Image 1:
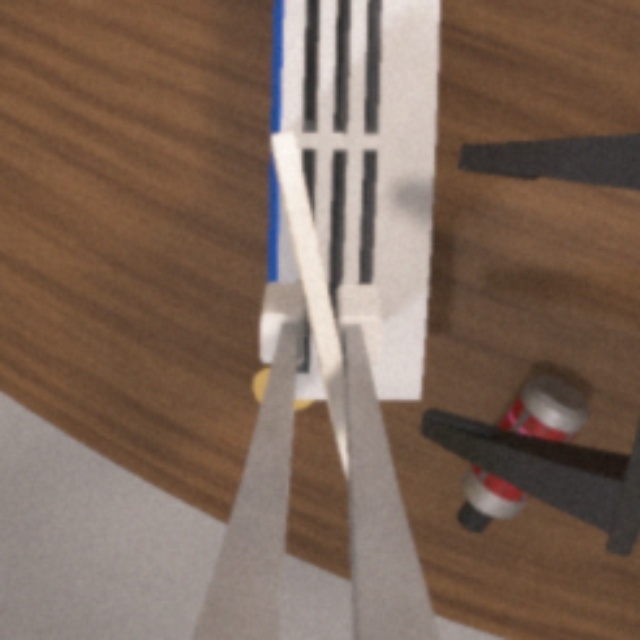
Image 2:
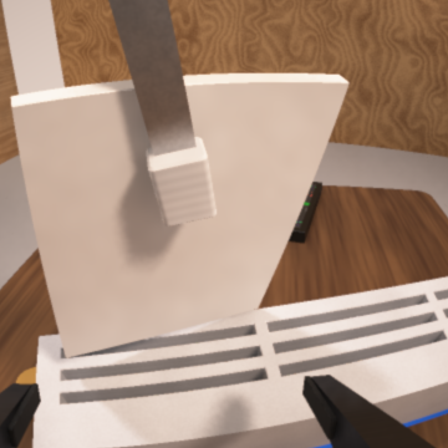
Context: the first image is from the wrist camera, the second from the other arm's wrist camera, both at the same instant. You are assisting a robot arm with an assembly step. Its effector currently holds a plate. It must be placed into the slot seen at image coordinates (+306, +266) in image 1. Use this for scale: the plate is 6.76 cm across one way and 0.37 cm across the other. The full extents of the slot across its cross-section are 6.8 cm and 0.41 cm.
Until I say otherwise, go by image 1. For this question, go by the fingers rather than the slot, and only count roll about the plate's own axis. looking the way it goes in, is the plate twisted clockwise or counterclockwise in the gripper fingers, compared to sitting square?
counterclockwise
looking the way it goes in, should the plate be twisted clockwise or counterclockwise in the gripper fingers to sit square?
clockwise
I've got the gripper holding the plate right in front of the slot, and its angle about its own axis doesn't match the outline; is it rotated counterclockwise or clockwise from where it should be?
It's rotated 13° counterclockwise from where it should be.
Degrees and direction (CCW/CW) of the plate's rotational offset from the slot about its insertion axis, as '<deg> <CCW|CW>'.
13 CCW
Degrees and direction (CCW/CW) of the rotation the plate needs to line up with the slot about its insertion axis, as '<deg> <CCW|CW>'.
13 CW
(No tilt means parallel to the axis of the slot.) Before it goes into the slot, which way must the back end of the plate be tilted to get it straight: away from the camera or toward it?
The back end must be tilted 9° away from the camera.
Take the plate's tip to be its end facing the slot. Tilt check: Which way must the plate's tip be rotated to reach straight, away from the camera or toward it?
The tip must be rotated 9° toward the camera.
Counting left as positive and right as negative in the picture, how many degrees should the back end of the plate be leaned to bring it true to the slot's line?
2°
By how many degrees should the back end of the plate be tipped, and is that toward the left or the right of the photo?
2°, toward the left.
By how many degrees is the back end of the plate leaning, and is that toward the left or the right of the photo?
2°, toward the right.
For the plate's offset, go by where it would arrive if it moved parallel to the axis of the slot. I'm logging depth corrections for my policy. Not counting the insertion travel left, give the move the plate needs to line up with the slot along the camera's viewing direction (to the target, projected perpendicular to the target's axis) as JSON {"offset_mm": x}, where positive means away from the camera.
{"offset_mm": 3.4}
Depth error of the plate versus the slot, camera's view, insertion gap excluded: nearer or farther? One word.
nearer
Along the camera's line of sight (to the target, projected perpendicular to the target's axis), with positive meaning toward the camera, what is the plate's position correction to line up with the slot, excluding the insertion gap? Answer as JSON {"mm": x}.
{"mm": -3.4}
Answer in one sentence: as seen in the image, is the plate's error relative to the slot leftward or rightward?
Its error is leftward.
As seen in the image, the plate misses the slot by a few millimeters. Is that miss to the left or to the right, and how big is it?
To the left, 0.9 mm
